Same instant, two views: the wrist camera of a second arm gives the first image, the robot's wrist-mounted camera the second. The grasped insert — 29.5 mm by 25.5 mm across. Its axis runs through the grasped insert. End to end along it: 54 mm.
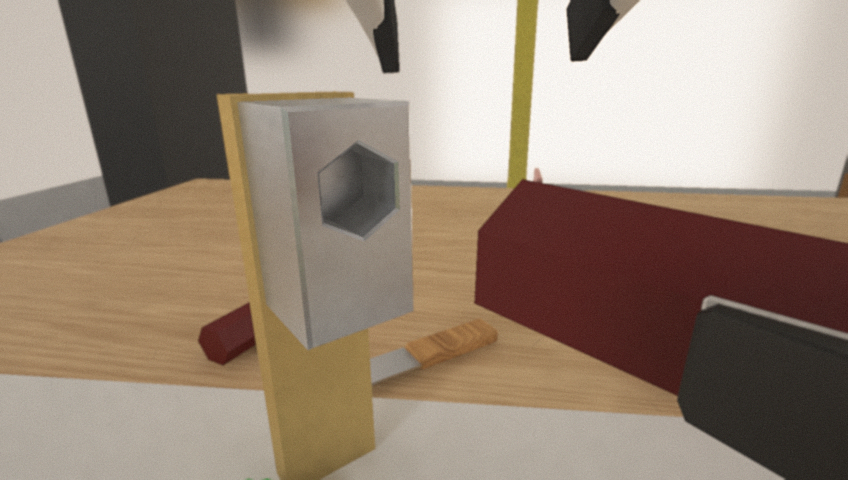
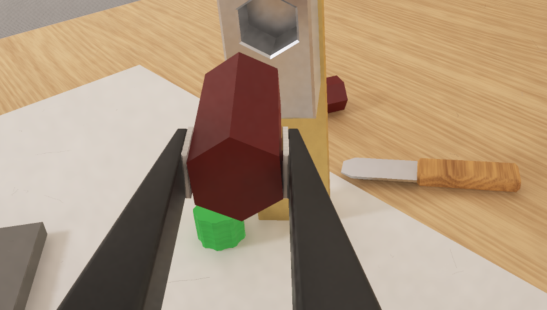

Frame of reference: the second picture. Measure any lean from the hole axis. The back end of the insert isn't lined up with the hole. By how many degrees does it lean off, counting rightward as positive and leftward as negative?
+7°
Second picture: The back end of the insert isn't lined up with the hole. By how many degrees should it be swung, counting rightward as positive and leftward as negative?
-7°
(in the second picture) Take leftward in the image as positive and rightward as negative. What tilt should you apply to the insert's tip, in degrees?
-7°
